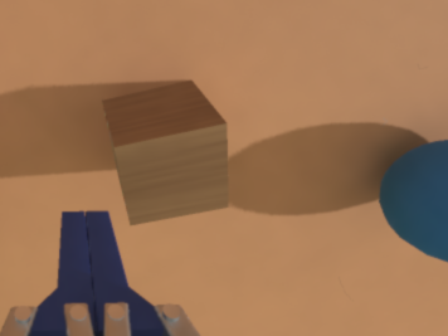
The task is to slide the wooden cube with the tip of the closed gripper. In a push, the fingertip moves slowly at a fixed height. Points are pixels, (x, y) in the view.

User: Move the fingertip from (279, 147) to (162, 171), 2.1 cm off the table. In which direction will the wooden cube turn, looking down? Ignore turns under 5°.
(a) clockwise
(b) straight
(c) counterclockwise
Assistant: a
